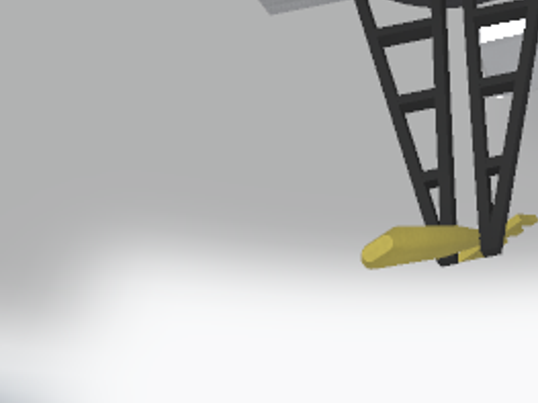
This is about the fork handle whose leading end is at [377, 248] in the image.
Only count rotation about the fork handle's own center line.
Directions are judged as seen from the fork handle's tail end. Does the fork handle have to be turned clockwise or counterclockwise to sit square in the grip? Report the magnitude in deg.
22° counterclockwise
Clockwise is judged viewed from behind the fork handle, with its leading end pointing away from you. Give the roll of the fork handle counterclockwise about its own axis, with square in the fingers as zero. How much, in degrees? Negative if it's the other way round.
-22
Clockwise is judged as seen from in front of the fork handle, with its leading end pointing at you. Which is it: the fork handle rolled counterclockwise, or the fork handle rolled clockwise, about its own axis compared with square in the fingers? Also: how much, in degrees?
22° counterclockwise
